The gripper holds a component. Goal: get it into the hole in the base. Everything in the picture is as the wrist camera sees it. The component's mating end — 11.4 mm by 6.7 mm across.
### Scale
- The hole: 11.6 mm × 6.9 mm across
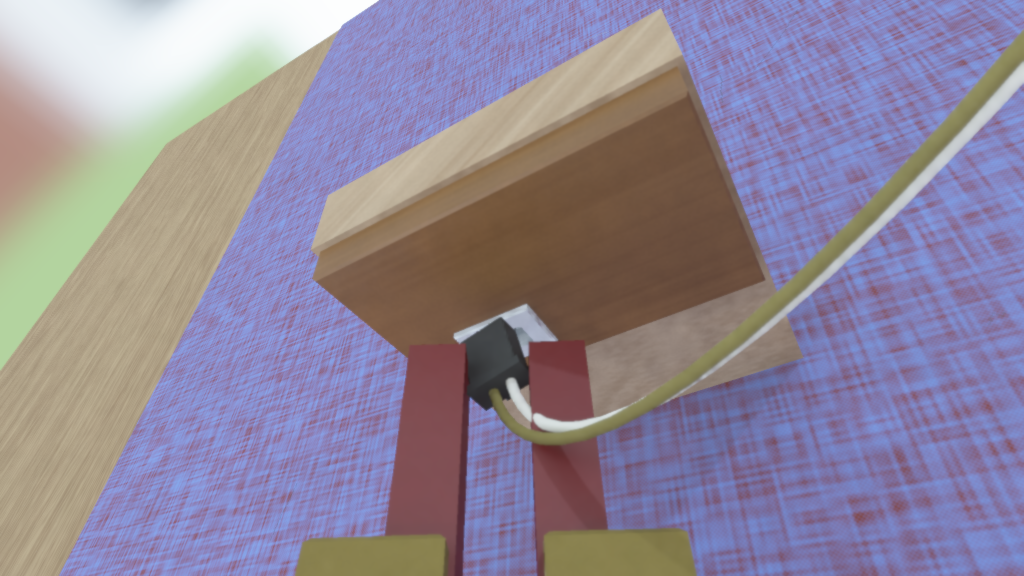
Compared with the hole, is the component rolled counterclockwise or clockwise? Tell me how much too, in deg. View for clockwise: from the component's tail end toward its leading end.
counterclockwise, 1°

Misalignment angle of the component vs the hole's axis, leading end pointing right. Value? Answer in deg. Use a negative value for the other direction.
-12

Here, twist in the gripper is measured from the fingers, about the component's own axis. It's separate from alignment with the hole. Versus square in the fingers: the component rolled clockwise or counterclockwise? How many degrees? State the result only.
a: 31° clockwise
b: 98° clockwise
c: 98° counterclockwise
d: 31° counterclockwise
d

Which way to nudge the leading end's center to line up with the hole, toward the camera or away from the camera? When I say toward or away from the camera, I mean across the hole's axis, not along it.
away

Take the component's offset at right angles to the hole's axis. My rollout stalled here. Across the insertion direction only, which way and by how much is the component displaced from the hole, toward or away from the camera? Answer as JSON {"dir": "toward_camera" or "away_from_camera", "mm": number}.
{"dir": "toward_camera", "mm": 9.1}

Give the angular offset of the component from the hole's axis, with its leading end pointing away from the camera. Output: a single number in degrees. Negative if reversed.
8

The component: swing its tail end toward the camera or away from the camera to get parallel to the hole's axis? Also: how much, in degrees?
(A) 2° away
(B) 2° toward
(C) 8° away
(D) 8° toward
C

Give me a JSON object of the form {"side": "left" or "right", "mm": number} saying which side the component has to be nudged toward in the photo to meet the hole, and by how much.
{"side": "right", "mm": 4.3}

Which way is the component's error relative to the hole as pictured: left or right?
Left

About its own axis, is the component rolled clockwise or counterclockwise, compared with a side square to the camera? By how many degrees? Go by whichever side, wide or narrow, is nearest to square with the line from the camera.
counterclockwise, 22°

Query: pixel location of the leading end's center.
[487, 337]

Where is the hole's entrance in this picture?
[506, 342]

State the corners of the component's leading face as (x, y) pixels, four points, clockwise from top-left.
[458, 342], [500, 315], [516, 332], [475, 358]

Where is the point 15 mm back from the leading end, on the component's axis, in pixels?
[502, 386]

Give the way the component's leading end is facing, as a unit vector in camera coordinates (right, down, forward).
[-0.22, -0.61, 0.76]

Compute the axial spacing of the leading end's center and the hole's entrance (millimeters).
5.9 mm

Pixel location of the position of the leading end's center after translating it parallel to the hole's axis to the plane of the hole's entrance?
[488, 317]

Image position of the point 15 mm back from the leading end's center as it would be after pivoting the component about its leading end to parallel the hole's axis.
[487, 393]
